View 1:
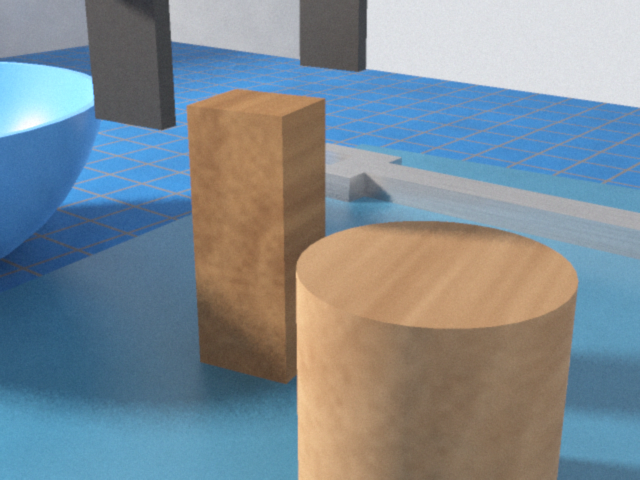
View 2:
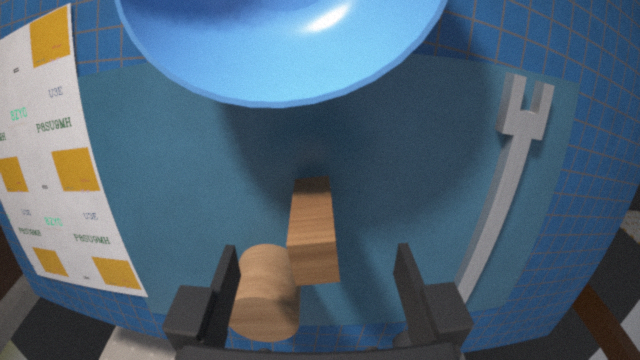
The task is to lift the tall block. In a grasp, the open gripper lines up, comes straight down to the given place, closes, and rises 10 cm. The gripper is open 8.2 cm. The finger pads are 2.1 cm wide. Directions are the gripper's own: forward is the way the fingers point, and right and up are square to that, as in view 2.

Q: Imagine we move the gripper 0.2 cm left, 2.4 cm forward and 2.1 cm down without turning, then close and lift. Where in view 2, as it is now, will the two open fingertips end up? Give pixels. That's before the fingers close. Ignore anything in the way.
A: (247, 260) and (379, 259)

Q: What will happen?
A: It's held firmly, and lifts cleanly.

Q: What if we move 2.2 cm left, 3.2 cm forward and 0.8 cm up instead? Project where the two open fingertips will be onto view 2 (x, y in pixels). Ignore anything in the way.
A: (213, 213) and (349, 213)

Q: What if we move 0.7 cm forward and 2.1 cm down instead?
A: (246, 280) and (387, 278)

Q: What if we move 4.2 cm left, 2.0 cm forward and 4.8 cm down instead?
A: (197, 290) and (315, 295)

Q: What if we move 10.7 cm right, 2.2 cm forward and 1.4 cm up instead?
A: (431, 212) and (537, 206)

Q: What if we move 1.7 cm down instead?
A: (243, 283) and (391, 282)

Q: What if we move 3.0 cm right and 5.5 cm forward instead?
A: (299, 206) and (419, 204)

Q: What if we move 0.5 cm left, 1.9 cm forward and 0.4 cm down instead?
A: (236, 244) and (378, 243)

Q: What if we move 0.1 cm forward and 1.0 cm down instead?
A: (241, 274) and (392, 272)
